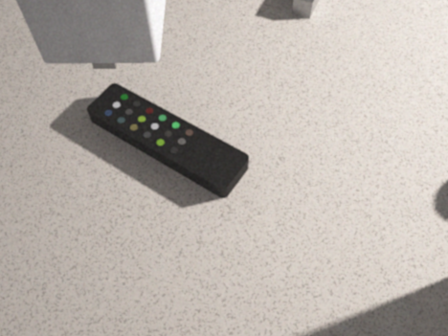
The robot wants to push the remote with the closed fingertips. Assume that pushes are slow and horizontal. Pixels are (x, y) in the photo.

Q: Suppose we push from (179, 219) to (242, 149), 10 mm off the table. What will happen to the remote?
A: It slides, and turns counterclockwise by about 30° (seen from above).
